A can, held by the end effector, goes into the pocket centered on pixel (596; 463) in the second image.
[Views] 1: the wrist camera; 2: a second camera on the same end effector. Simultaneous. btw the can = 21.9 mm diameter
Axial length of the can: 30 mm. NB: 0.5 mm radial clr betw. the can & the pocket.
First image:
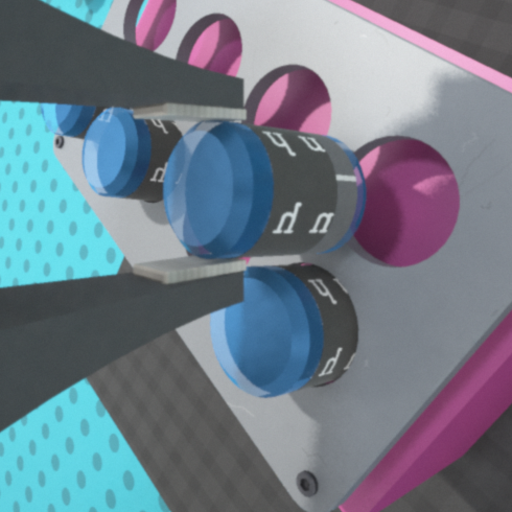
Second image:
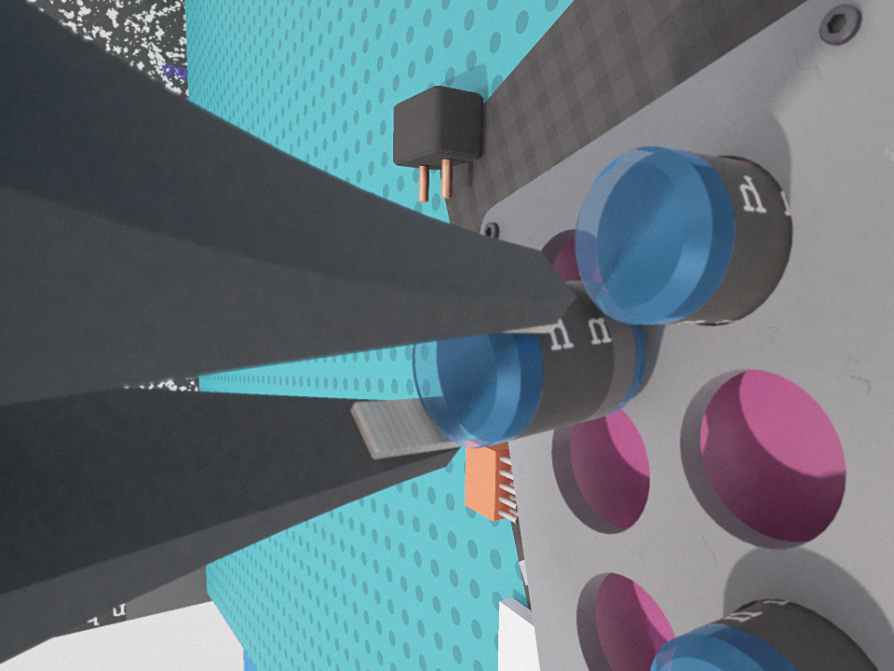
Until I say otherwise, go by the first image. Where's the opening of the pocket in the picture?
(283, 118)
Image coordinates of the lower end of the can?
(322, 194)
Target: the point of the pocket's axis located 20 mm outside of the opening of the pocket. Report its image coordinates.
(217, 99)
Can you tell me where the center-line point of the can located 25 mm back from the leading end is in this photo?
(219, 189)
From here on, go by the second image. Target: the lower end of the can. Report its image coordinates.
(594, 348)
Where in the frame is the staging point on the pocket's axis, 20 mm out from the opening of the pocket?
(499, 481)
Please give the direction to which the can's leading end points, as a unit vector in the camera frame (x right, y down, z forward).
[0.78, -0.08, 0.62]
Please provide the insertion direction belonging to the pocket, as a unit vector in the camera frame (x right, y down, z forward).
[0.86, -0.03, 0.52]
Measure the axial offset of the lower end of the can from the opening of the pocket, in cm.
0.23 cm
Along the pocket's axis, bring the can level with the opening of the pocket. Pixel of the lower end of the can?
(604, 347)
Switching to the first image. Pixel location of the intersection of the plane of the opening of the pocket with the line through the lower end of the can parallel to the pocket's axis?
(329, 195)
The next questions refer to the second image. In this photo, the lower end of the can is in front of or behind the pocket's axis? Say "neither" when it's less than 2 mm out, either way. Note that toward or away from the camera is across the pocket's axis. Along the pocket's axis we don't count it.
in front
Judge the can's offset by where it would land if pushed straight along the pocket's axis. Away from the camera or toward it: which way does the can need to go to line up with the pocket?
away
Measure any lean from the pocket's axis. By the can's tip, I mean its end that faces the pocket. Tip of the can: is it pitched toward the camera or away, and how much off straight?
Away, 6.8°
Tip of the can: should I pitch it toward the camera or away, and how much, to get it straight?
Toward, 6.8°
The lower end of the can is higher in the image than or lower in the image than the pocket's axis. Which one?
higher
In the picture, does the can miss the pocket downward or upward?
It misses upward in the picture.
